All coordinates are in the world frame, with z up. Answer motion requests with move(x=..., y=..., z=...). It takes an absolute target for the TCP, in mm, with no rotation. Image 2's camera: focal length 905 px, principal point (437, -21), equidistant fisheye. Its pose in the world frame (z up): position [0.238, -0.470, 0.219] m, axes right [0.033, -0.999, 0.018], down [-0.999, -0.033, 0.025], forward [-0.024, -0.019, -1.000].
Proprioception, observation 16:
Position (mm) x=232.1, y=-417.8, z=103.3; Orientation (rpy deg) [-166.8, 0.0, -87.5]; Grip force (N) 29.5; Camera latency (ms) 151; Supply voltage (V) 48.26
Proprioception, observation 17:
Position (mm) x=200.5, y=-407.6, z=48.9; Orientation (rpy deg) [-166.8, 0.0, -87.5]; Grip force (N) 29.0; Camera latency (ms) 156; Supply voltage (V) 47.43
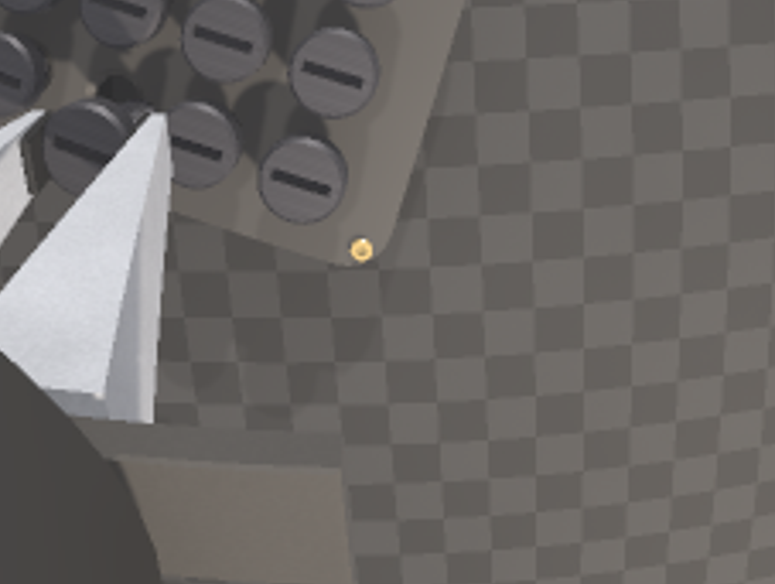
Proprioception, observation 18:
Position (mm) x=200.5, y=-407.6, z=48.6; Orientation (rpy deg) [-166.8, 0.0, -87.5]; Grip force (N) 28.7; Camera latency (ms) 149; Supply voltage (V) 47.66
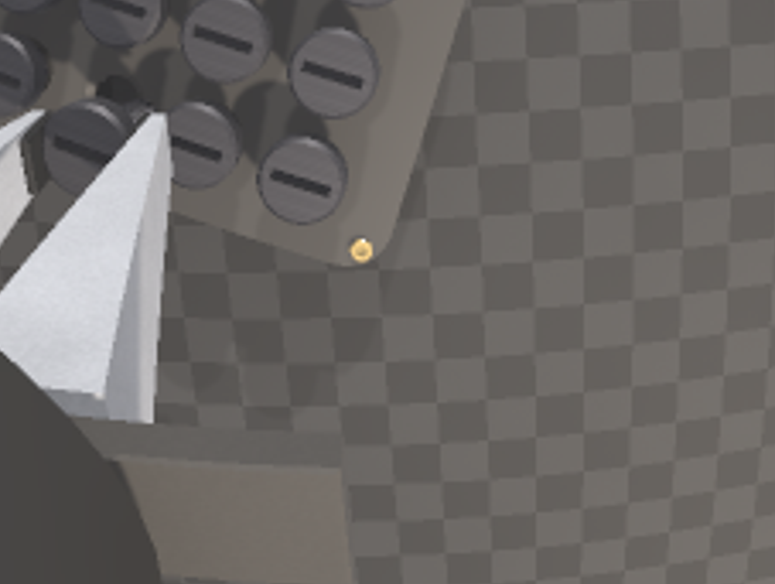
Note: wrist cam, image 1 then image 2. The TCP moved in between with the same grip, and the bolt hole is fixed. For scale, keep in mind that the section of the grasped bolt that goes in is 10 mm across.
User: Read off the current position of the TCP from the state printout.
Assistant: x=200.5, y=-407.6, z=48.6

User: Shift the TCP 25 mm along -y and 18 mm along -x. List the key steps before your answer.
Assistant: Now at x=200.5, y=-407.6, z=48.6
Move by x=-18.0, y=-25.0, z=0.0
x: 200.5 - 18.0 = 182.5
y: -407.6 - 25.0 = -432.6
z: 48.6 + 0.0 = 48.6
So: move(x=182.5, y=-432.6, z=48.6)

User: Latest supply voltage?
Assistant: 47.66 V
